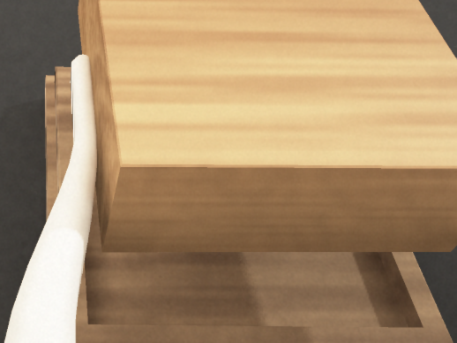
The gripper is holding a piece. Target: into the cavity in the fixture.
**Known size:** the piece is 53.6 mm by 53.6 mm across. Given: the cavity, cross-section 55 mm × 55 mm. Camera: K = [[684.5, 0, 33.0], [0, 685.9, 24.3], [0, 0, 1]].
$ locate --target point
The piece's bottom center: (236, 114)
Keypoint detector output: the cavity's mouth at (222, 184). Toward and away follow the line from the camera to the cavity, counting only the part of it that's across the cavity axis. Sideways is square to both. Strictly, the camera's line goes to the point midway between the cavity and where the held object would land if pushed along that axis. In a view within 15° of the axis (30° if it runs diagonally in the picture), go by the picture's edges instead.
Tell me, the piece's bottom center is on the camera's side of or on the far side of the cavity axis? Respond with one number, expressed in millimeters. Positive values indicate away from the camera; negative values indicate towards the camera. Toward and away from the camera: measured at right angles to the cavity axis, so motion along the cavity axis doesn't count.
2.6

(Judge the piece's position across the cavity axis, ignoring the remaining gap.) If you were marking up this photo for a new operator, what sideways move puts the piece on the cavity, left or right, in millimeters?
Right, 1.5 mm

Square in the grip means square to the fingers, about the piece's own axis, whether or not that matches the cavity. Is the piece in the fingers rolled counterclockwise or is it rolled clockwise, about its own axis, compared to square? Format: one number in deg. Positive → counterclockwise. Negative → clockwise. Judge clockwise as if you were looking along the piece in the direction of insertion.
1

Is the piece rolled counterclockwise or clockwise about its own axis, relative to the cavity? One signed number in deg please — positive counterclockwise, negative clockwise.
1

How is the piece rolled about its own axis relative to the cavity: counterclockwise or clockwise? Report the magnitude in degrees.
1 degree counterclockwise

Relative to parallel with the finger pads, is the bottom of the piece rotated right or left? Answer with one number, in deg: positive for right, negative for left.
-2

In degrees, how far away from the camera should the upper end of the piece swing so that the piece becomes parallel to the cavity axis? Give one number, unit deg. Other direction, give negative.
1

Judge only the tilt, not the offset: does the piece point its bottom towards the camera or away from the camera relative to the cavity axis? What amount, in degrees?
1 degree away

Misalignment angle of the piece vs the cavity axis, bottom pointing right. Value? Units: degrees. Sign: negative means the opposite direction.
-2

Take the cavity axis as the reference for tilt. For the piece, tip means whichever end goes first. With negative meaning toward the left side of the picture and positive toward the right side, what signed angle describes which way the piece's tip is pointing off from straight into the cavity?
-2°
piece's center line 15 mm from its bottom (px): (258, 56)
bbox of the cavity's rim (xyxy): [73, 78, 423, 327]
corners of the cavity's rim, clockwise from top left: (73, 78), (319, 81), (423, 327), (88, 324)
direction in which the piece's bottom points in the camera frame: [-0.04, 0.72, 0.69]
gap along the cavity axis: 17.0 mm
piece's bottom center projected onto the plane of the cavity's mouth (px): (217, 171)
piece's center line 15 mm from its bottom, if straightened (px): (255, 54)
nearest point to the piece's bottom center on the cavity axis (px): (241, 127)
